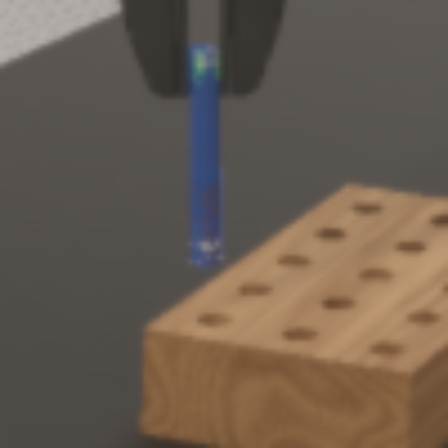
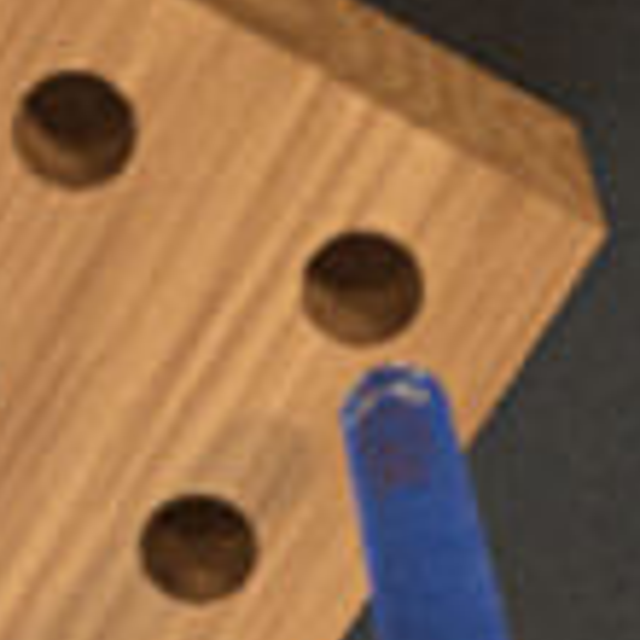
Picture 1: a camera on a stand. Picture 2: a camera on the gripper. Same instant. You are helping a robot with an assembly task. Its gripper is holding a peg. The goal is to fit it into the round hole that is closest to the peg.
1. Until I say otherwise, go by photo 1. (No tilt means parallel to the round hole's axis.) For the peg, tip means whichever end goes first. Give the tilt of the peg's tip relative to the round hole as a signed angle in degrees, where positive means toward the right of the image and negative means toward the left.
+3°

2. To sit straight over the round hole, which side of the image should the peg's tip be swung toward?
Left

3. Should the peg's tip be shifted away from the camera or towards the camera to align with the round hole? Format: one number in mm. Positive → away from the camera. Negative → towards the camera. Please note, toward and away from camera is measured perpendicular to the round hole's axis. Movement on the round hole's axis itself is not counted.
-3.1

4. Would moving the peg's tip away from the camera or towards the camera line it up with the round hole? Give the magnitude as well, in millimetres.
towards, 3.1 mm
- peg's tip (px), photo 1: (206, 260)
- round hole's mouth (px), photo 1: (213, 320)
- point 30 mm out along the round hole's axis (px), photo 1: (219, 177)
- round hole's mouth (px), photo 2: (361, 289)
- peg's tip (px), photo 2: (395, 414)
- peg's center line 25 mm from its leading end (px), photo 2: (435, 607)
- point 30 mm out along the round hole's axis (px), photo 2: (375, 489)
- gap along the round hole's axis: 11.4 mm
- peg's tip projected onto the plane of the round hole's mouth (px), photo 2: (389, 342)
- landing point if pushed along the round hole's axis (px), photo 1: (204, 314)

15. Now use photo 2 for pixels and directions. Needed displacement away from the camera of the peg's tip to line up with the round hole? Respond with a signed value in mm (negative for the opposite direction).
-3.4
